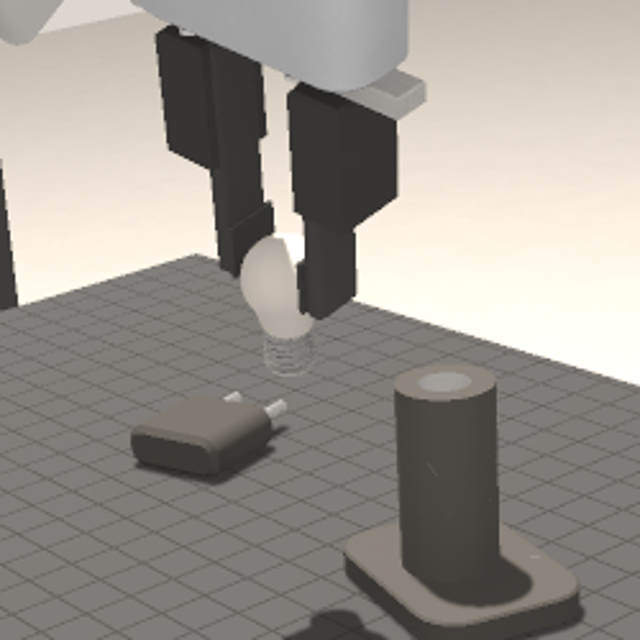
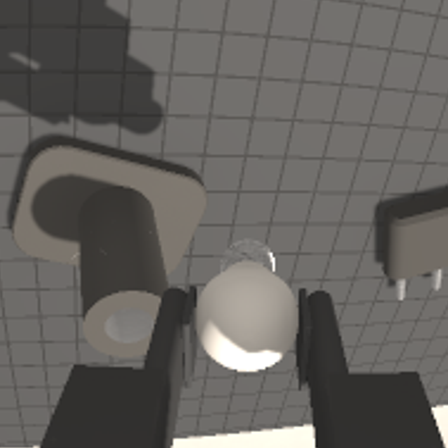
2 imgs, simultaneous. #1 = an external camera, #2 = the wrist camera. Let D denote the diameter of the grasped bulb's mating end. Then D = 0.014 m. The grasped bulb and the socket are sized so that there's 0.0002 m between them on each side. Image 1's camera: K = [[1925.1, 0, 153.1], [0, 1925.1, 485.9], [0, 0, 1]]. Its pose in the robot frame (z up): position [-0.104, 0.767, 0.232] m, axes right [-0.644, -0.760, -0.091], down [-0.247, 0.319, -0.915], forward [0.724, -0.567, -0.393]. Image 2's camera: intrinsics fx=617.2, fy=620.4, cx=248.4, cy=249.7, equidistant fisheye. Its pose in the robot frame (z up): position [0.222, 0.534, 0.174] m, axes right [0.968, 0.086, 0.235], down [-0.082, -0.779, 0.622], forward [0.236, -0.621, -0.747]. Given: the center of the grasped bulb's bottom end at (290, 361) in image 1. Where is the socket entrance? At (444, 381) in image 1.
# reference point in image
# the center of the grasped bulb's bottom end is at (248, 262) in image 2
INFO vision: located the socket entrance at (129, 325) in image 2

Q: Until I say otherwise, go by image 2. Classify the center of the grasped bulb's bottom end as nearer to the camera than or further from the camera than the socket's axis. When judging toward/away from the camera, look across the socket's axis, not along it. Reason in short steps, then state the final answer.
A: Image 2: leading end at (248, 262), socket at (129, 325)
Image 1: leading end at (290, 361), socket at (444, 381)
Let g be the gap along the axis, d the offset away from image 2's camera, and s the offset to the right in image 2
s ≈ 36.2 mm
In image 2 it looks -12.4 mm out along the axis: 0.72 g + 0.69 d - 0.1 s = -12.4
In image 1 it looks 7.3 mm out along the axis: 0.94 g + 0.3 d + 0.19 s = 7.3
Solving: g = 6.8 mm, d = -19.8 mm
Answer: nearer
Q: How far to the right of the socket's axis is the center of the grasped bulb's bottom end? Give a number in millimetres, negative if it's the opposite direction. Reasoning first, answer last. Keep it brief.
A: Leading end at (248, 262), socket at (129, 325)
Gap along the axis ≈ 7.0 mm
Pushed straight in, it lands at (242, 245)
Its miss has a component of 128.4 px to the right
Scale that way ≈ 3.55 px/mm
Offset = 128.4 / 3.55 = 36.2 mm
Answer: 36.2
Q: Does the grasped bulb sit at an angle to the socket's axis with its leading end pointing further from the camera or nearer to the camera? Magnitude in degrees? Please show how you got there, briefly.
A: If it were straight, the grasped bulb would be seen about 43° from end-on
It's seen about 26° from end-on
Its rear end leans 43 - 26 = 17° nearer to the camera, so its leading end points further from the camera
Answer: further, 17°
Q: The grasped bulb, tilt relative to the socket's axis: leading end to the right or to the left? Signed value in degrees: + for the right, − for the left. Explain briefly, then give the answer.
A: Leading end at (248, 262)
30 mm back along its center line: (246, 321)
If it were straight, that would be at (278, 345)
The difference has a component of 27.6 px to the left
At about 4.42 px/mm, that's 27.6 / 4.42 = 6.2 mm
Its rear end leans asin(6.2 / 30) = 12° that way, so its leading end points to the right
Answer: 12
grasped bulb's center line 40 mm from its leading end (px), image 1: (282, 243)
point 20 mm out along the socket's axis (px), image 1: (442, 311)
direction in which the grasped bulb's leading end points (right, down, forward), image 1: [0.10, 0.72, 0.69]
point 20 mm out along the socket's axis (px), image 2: (136, 378)
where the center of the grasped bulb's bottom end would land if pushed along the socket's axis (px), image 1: (291, 385)
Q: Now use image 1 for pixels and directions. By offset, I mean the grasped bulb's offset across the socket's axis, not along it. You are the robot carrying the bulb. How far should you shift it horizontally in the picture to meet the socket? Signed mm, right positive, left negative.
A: +41.3 mm
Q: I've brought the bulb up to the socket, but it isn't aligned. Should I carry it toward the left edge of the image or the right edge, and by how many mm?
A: The right edge, 41.3 mm
